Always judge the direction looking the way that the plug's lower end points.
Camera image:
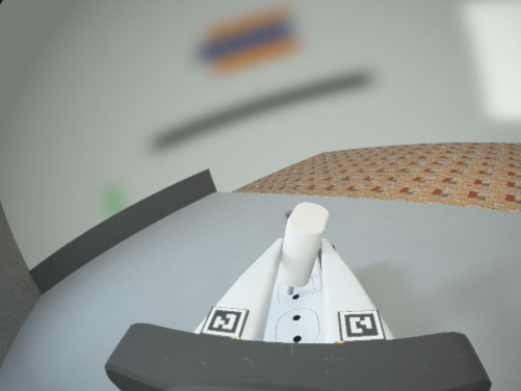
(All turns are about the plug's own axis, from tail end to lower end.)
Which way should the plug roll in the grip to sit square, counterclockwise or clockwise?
Counterclockwise
